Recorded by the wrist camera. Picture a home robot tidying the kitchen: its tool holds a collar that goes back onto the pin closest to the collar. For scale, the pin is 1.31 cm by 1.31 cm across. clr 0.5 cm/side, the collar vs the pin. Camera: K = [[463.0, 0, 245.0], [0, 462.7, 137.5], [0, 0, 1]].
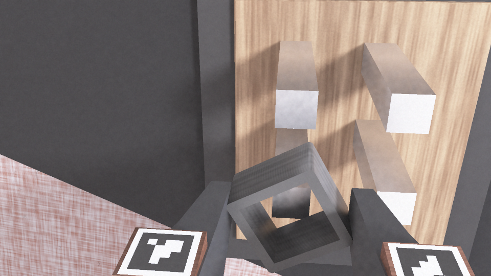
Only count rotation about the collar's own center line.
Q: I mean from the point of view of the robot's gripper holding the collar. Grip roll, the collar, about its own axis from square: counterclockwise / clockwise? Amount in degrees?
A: 30° counterclockwise
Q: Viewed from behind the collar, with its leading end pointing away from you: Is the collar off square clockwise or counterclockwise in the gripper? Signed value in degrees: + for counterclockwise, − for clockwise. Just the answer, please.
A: +30
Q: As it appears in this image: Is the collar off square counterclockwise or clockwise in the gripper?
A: Counterclockwise
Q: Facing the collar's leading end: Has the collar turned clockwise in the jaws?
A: Yes
